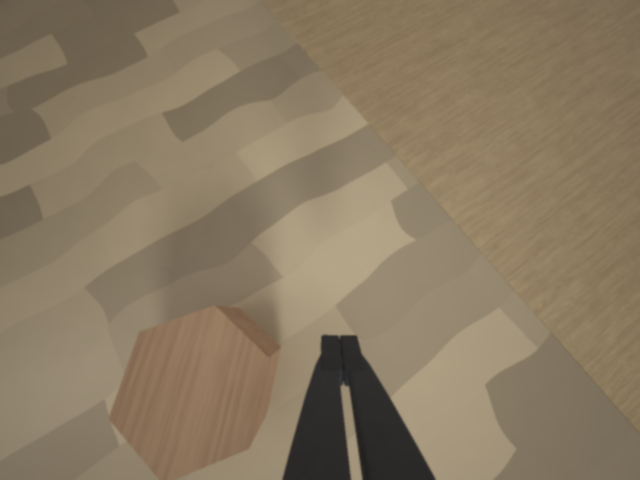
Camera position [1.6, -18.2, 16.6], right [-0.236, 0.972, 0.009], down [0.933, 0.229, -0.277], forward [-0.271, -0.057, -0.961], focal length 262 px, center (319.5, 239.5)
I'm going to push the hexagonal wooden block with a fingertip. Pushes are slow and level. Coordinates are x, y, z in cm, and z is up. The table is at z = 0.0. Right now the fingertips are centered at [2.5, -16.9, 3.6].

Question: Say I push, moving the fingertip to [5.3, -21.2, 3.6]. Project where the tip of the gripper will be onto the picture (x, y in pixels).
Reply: [232, 381]

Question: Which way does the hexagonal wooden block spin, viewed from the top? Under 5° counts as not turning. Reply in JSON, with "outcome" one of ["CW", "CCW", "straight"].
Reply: {"outcome": "straight"}

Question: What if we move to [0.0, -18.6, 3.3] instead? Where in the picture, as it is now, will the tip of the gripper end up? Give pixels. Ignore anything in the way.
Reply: [317, 280]
